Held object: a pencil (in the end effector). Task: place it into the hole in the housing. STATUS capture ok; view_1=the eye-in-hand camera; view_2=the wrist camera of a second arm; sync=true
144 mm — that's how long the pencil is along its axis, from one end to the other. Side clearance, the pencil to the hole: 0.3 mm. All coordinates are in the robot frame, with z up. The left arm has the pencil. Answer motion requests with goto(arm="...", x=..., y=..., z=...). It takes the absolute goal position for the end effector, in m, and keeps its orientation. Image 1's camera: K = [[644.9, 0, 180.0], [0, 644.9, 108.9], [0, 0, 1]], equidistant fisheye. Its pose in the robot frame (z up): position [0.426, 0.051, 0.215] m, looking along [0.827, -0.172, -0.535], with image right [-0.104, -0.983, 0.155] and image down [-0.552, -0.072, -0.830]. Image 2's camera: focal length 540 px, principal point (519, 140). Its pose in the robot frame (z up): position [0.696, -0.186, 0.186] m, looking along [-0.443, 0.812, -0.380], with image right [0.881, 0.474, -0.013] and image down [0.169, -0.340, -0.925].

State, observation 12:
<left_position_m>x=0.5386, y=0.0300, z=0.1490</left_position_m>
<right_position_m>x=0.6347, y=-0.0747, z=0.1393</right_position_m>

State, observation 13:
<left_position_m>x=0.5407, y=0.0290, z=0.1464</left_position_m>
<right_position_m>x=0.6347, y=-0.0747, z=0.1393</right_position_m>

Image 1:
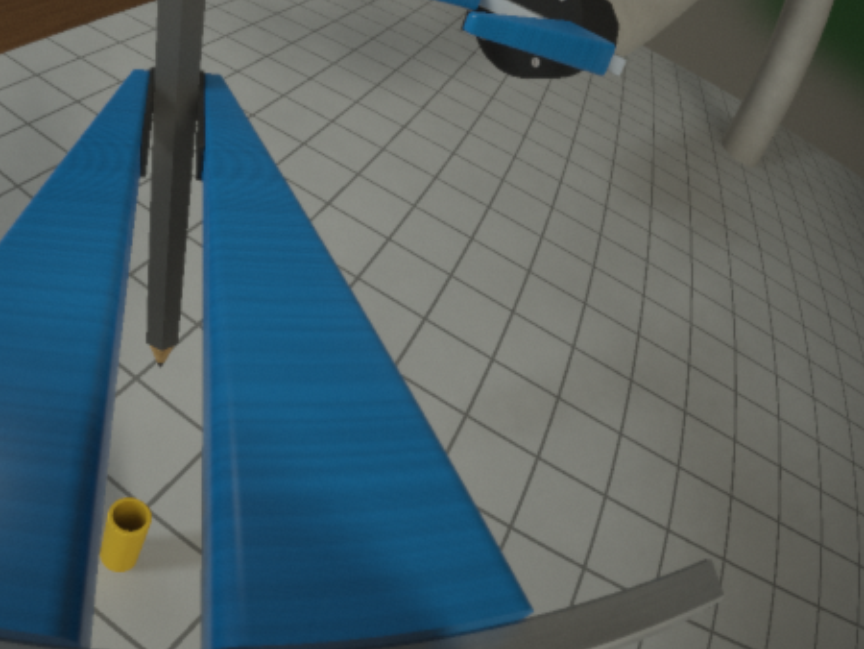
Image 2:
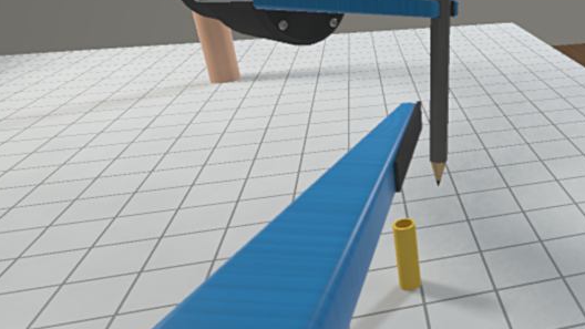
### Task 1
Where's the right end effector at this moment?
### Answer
x=0.6347, y=-0.0747, z=0.1393
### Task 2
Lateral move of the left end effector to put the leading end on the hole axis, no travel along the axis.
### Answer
goto(arm="left", x=0.5065, y=0.0366, z=0.1464)
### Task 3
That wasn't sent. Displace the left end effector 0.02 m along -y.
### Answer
goto(arm="left", x=0.5407, y=0.0090, z=0.1464)
